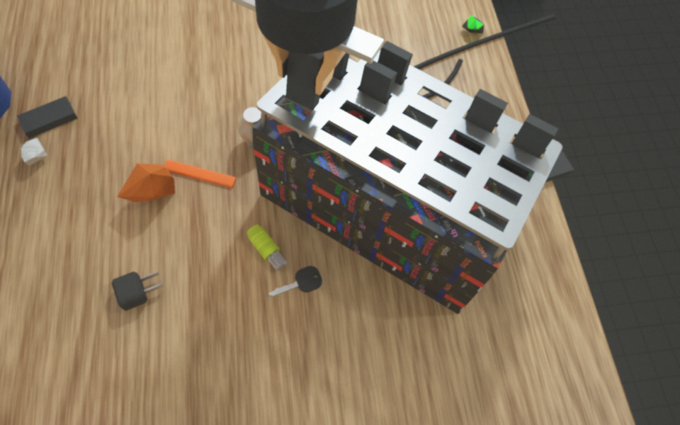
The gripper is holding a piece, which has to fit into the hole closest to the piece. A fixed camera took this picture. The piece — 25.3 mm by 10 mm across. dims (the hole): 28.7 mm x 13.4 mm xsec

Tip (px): (302, 100)
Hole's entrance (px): (293, 107)
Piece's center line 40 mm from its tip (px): (306, 61)
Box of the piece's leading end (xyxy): [285, 90, 319, 110]
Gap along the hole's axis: 5.1 mm
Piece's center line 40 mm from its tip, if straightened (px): (306, 61)
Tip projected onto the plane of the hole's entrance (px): (301, 104)

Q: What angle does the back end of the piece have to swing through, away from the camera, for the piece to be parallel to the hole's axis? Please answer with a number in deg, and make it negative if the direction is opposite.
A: 0

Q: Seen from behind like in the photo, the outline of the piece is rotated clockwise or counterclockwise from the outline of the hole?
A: counterclockwise

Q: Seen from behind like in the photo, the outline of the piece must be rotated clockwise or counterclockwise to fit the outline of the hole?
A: clockwise

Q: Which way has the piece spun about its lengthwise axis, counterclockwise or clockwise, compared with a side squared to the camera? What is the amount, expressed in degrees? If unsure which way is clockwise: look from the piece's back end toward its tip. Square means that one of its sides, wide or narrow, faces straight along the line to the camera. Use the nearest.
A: Clockwise, 25 degrees

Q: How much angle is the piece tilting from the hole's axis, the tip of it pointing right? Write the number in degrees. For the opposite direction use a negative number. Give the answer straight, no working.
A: 0

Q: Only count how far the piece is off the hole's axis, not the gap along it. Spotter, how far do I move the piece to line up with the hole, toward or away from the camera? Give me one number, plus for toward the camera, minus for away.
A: +3.4 mm

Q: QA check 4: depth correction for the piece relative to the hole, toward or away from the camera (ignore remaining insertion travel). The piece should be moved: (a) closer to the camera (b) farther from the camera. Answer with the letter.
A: a

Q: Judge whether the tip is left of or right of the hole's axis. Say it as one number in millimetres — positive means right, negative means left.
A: 6.5

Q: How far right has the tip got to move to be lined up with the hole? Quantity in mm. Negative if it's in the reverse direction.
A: -6.5
